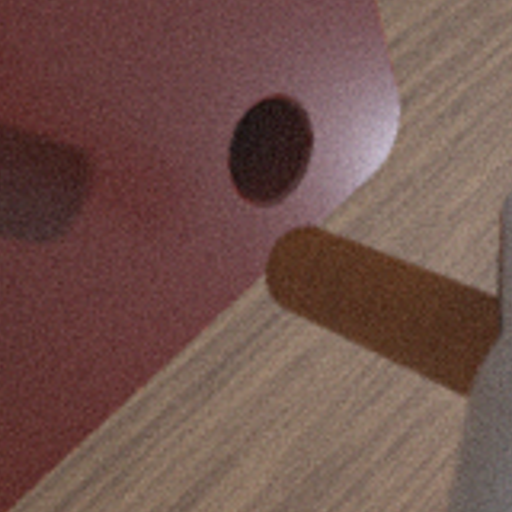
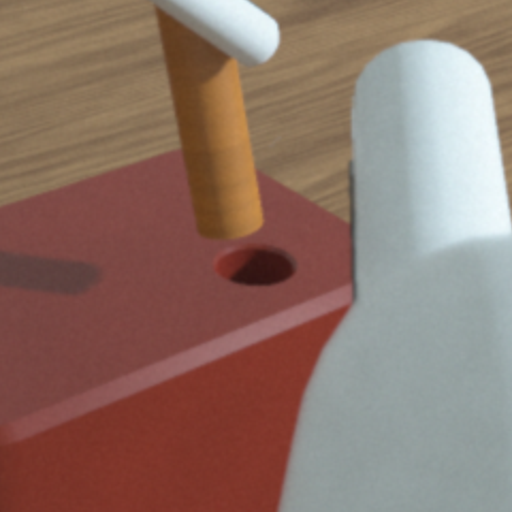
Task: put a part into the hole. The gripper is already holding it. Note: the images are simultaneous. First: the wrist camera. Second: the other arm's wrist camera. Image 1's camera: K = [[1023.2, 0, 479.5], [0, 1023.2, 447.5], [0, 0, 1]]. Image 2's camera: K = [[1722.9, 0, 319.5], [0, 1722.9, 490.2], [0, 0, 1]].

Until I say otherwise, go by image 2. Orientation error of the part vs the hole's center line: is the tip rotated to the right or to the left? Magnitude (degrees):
right, 11 degrees
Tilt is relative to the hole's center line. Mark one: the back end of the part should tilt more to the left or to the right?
right
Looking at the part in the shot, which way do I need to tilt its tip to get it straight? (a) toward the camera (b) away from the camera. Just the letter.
b
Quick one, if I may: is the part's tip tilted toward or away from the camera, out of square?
Toward
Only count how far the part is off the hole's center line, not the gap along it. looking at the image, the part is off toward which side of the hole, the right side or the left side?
the left side
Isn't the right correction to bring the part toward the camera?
No
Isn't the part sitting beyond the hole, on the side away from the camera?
No
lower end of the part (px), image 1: (303, 269)
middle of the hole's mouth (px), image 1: (272, 151)
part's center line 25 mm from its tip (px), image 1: (467, 340)
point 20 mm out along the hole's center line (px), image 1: (412, 210)
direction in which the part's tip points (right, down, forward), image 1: [-0.69, -0.36, 0.63]
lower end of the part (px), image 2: (230, 225)
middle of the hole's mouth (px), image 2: (255, 264)
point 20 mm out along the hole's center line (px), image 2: (260, 138)
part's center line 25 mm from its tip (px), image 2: (198, 49)
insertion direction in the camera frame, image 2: [-0.06, 0.80, 0.60]
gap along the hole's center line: 11.2 mm
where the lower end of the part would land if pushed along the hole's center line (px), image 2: (228, 295)
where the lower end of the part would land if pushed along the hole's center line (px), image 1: (229, 233)
